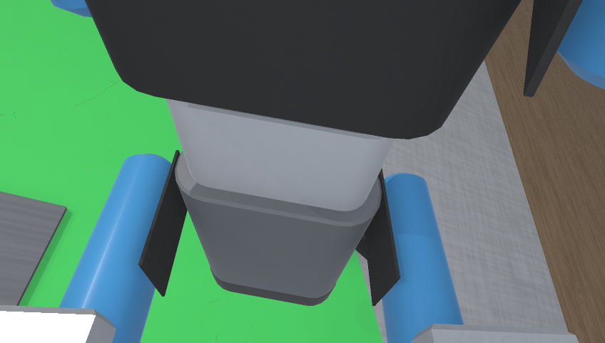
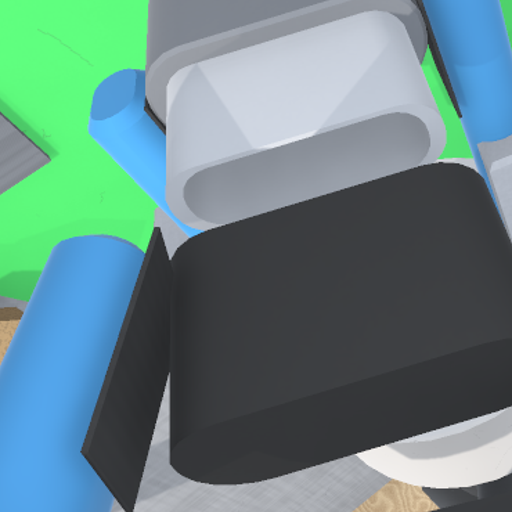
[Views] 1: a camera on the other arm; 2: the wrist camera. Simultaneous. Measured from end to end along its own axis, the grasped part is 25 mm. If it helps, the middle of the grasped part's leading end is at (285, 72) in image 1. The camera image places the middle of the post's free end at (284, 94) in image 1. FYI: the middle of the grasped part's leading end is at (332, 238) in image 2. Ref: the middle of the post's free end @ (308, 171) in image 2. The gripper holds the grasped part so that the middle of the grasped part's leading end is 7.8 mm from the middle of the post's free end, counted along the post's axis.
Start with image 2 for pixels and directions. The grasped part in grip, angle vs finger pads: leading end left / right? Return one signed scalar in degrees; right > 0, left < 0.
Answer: -13

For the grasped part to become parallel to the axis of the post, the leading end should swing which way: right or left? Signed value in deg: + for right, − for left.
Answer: 0

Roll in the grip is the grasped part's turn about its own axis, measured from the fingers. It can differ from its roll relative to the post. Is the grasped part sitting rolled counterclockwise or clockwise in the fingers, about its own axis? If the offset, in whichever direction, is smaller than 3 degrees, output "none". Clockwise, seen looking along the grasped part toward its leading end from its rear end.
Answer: Counterclockwise

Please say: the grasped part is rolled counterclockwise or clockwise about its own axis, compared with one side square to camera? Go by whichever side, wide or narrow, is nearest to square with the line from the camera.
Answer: Counterclockwise

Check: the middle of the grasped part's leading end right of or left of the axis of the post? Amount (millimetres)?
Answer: Right, 1.3 mm

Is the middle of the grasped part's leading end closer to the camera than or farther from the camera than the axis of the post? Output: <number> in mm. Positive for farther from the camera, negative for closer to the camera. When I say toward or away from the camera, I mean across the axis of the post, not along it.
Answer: 4.6

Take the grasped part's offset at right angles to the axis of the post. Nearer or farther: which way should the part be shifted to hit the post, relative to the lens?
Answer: Nearer

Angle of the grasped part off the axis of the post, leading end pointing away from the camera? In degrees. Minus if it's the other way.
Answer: 0
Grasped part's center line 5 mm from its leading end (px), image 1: (287, 35)
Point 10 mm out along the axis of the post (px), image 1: (288, 34)
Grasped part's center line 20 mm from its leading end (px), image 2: (361, 378)
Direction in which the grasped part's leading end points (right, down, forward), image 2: [-0.22, -0.76, 0.61]
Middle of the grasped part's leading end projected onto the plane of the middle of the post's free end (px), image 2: (323, 194)
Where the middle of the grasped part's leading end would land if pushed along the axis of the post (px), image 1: (282, 117)
